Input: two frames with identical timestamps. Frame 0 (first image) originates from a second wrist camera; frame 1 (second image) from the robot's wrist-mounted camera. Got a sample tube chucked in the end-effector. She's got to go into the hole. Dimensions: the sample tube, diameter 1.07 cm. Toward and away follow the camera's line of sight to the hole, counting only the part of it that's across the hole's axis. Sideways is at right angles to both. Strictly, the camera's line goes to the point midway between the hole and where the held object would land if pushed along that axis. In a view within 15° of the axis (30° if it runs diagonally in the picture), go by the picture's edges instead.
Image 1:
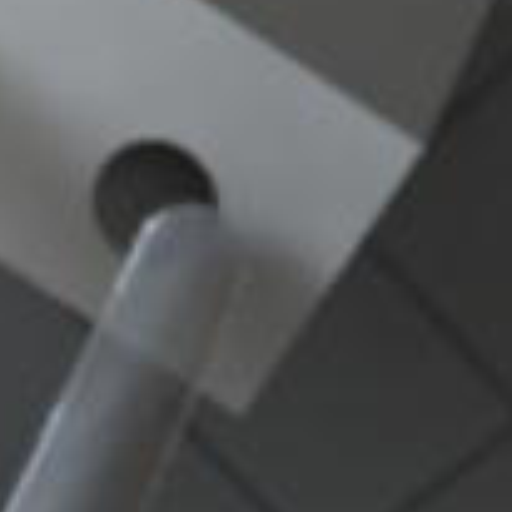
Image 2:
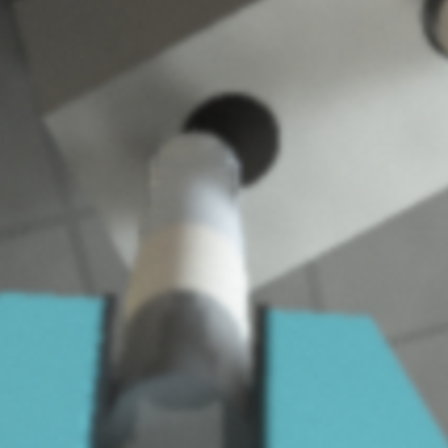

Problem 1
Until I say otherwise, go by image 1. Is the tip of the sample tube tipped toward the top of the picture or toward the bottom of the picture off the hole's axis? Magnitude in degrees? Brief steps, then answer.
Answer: Tip at (196, 250)
30 mm back along its center line: (109, 442)
If it were straight, that would be at (113, 381)
The difference has a component of 63.9 px toward the bottom of the picture
At about 10.85 px/mm, that's 63.9 / 10.85 = 5.9 mm
Its tail end leans asin(5.9 / 30) = 11° that way, so its tip points toward the top of the picture
Answer: up, 11°
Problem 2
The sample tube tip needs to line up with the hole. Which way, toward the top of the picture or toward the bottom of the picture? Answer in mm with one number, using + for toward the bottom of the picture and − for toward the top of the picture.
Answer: -2.4
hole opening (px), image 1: (154, 204)
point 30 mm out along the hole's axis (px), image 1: (68, 328)
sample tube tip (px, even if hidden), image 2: (194, 175)
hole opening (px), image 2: (230, 142)
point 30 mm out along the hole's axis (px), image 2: (274, 226)
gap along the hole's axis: 3.9 mm
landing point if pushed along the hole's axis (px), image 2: (189, 165)
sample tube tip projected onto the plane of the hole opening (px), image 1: (205, 235)
